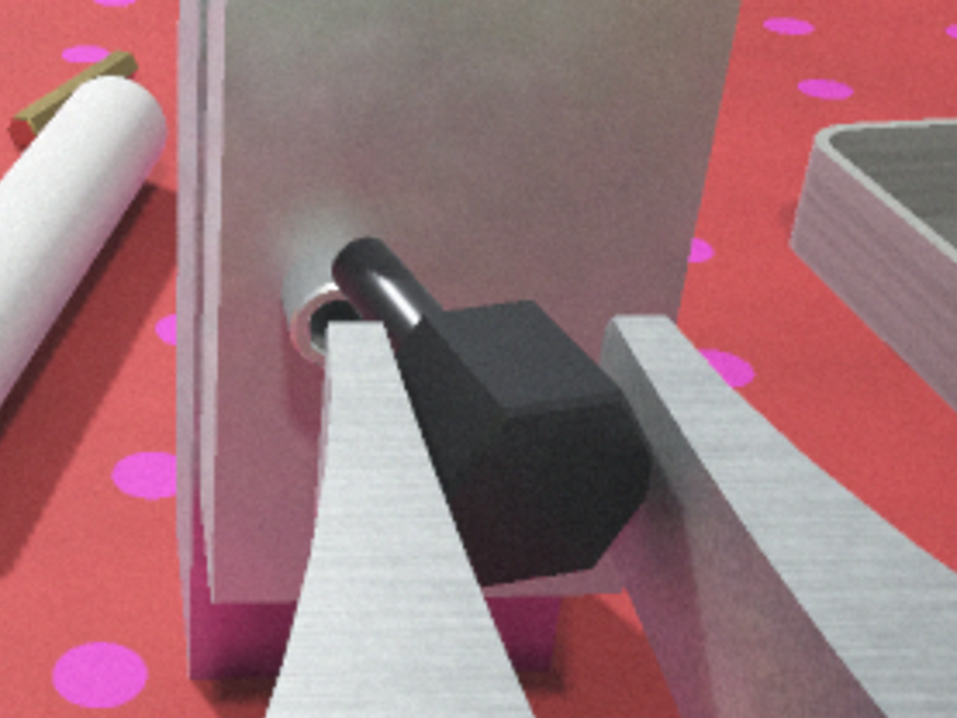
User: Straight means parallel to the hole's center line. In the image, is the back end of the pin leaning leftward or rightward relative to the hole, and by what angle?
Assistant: Rightward, 12°
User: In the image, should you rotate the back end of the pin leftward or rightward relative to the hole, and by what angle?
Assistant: Leftward, 12°
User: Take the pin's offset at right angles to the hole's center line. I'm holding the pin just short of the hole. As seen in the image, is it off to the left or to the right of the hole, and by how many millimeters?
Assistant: To the right, 3.2 mm
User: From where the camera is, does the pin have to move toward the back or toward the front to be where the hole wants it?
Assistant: back
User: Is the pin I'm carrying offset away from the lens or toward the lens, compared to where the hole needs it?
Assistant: It's offset toward the lens.
